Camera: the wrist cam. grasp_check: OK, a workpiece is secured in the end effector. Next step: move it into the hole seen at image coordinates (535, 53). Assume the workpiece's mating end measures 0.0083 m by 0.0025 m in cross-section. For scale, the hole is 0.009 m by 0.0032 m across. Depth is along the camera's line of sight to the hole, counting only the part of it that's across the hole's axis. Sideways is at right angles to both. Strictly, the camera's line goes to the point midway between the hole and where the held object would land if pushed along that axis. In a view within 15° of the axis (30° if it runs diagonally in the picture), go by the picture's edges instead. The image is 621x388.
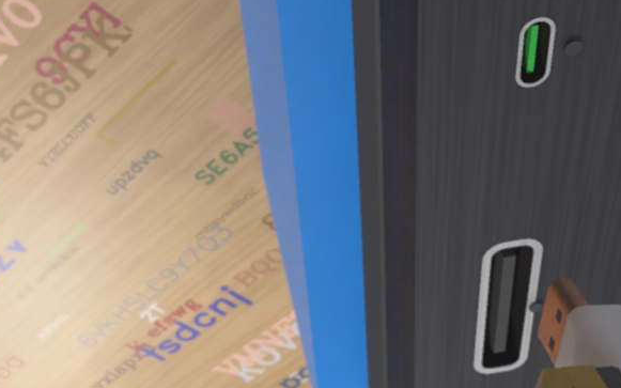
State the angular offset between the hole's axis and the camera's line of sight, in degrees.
42°

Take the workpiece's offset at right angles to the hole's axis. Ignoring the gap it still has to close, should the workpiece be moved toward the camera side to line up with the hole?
Yes

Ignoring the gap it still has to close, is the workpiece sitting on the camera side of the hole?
No

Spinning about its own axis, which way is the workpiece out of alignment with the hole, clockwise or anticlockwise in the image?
It's out clockwise.

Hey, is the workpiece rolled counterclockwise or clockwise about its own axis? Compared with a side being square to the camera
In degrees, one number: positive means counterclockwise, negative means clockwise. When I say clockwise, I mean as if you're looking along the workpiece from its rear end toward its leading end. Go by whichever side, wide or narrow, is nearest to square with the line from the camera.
-33

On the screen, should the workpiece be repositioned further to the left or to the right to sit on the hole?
It should be repositioned further to the right.

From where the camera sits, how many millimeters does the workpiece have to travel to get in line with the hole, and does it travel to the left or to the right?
11.6 mm, to the right

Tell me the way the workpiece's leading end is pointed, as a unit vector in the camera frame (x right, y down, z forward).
[-0.05, -0.51, 0.86]

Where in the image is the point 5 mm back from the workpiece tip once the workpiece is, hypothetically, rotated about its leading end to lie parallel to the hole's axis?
(574, 347)

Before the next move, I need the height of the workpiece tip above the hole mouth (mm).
28.8 mm

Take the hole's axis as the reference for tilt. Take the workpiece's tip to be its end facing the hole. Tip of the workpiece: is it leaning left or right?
Left.

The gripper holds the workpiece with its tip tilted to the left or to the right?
The tip is tilted to the left.

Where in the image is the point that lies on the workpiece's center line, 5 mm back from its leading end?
(574, 341)

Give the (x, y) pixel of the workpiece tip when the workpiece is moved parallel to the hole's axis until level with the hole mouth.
(464, 132)

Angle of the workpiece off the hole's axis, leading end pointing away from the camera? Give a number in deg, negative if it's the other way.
9

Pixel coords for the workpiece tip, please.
(554, 307)

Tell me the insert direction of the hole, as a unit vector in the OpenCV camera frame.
[-0.08, -0.65, 0.76]
